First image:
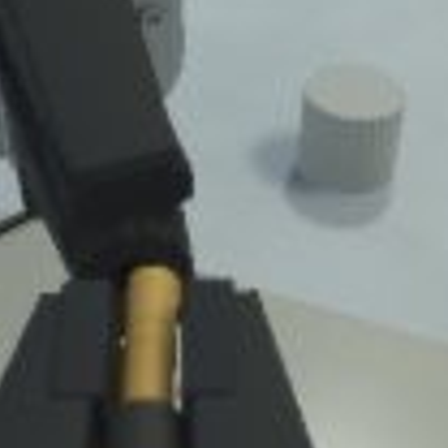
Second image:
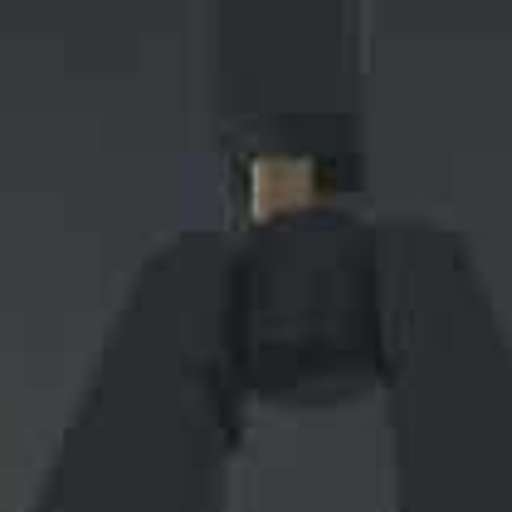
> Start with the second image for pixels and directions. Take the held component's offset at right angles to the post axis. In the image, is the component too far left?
No
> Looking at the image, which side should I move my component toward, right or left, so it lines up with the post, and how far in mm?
Left, 3.2 mm
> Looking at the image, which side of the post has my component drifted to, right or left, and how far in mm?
Right, 3.2 mm
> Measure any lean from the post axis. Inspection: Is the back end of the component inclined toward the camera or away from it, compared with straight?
The back end is inclined 9° toward the camera.
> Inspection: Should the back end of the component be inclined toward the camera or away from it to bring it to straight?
The back end should be inclined 9° away from the camera.
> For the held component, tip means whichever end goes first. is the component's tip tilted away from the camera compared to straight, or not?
yes
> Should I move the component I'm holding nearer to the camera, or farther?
I should move it farther.
